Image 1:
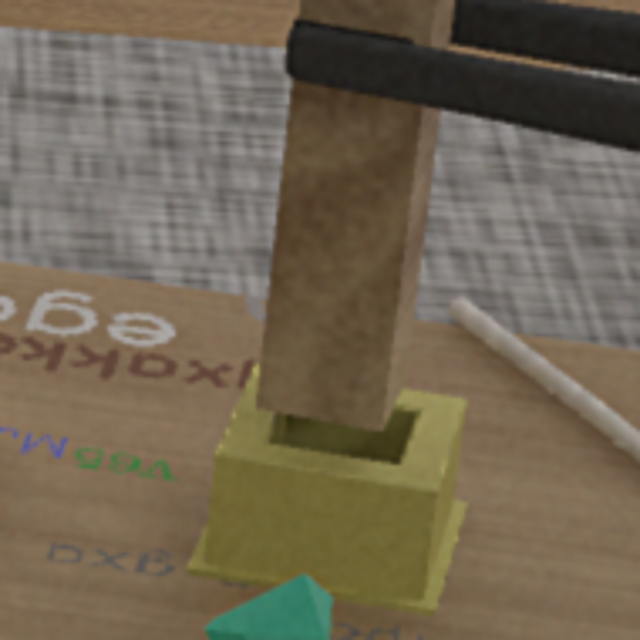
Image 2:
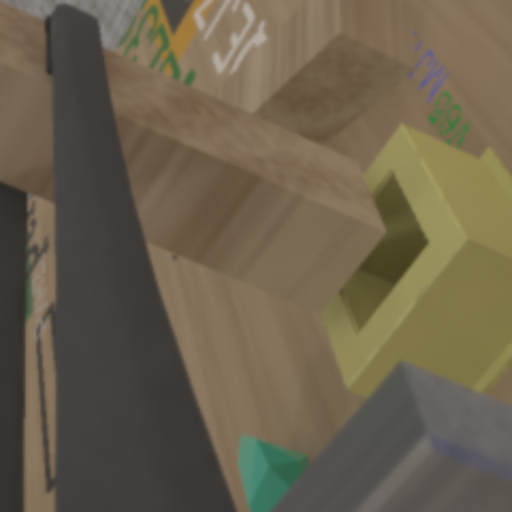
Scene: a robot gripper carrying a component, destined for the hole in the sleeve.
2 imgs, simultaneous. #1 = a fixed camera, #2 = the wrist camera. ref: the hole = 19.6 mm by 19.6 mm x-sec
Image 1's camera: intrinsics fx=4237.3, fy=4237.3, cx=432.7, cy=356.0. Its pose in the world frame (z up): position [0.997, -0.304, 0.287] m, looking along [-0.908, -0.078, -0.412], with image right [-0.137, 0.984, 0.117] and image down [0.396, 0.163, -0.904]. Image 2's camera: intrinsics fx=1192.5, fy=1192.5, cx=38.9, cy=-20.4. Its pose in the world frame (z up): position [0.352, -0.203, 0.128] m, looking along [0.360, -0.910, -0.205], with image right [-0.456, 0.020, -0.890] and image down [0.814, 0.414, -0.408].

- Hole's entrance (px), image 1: (344, 424)
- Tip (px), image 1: (331, 394)
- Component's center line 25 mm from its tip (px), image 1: (350, 238)
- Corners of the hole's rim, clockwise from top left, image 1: (290, 387), (418, 408), (399, 463), (267, 441)
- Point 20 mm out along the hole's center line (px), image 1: (358, 301)
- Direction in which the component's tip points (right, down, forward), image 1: [-0.12, 0.90, 0.41]
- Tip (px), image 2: (339, 236)
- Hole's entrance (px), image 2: (374, 249)
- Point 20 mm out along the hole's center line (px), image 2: (271, 205)
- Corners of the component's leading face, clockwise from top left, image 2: (357, 161), (386, 232), (320, 314), (297, 240)
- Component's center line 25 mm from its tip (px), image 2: (211, 180)
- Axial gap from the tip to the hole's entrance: 5.3 mm
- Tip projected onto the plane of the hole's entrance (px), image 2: (365, 247)
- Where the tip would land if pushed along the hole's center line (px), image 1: (327, 426)
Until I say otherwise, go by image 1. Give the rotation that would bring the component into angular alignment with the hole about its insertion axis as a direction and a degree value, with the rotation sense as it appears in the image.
anticlockwise 3 deg
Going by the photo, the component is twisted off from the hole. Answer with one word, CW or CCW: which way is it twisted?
CW
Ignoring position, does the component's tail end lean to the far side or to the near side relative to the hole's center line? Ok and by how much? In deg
0 degrees
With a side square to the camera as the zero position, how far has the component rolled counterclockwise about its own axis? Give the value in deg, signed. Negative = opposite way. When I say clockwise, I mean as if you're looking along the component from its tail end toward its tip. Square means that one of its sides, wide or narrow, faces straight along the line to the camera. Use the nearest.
-9
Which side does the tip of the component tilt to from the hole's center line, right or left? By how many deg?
0 degrees
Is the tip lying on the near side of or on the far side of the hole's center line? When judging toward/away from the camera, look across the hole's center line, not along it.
Near side
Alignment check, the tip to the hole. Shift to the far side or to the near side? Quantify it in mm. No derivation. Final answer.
Far side, 1.2 mm
